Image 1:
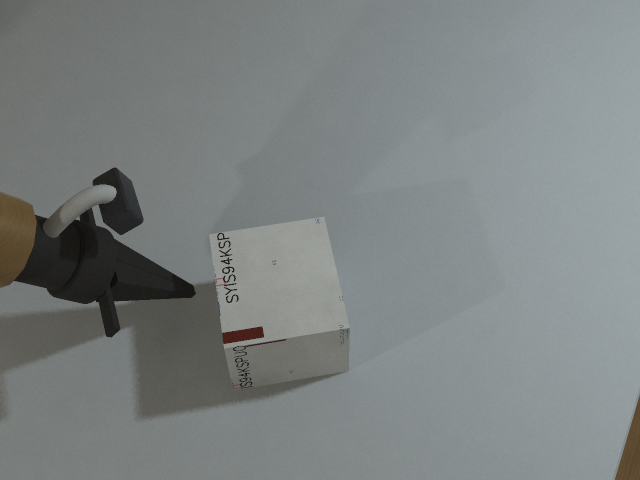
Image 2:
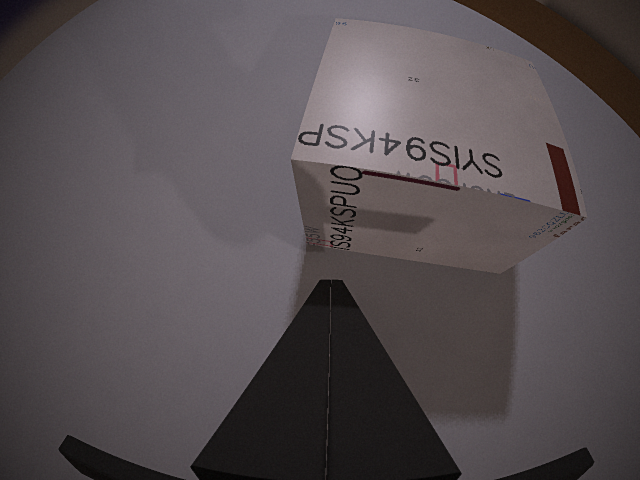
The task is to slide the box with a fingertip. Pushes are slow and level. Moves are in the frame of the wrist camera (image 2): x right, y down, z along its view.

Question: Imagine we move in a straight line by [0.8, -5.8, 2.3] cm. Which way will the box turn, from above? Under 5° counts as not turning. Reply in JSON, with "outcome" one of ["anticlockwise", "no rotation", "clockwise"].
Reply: {"outcome": "clockwise"}

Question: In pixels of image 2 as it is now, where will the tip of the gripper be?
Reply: [344, 169]

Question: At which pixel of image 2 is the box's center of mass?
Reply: [430, 143]

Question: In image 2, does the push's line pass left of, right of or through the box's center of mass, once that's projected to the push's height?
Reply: Left of it
